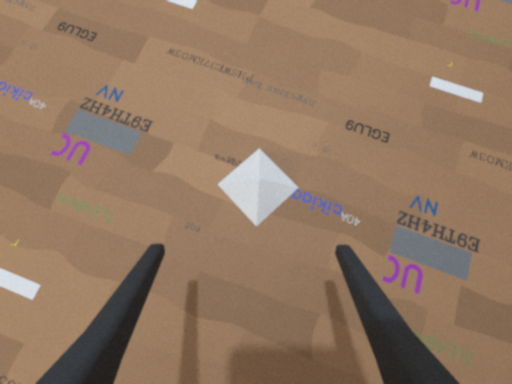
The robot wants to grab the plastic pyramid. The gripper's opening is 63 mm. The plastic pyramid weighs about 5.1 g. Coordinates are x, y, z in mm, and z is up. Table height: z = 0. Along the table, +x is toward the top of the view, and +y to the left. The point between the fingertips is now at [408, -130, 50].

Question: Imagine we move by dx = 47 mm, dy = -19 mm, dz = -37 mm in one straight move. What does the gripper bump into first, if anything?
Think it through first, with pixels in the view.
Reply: Path of the gripper's tip: [250, 249] to [285, 163]
Height above the table: 50 mm to 13 mm
Nothing is in the way.
Answer: Nothing

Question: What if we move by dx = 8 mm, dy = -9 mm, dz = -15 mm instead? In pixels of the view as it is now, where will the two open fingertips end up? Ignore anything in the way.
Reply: [197, 232] and [343, 232]

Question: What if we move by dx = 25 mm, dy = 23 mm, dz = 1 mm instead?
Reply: [109, 181] and [272, 182]

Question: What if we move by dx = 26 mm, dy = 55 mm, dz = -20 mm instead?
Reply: [63, 193] and [200, 194]

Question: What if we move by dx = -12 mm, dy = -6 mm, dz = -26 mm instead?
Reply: [195, 277] and [333, 277]

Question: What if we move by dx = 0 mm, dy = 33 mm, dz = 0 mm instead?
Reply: [73, 248] and [246, 249]

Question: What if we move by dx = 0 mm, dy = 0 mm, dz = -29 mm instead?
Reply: [183, 251] and [316, 251]

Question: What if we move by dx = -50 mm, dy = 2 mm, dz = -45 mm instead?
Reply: [181, 357] and [311, 356]

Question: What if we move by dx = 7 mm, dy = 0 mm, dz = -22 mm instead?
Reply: [181, 233] and [319, 234]
